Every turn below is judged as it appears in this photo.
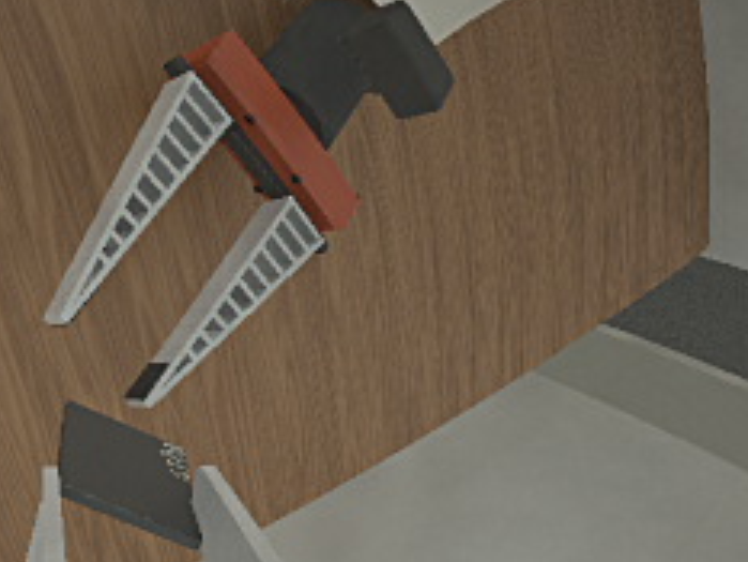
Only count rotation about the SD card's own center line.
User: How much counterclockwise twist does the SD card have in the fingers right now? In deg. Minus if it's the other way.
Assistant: -23.1
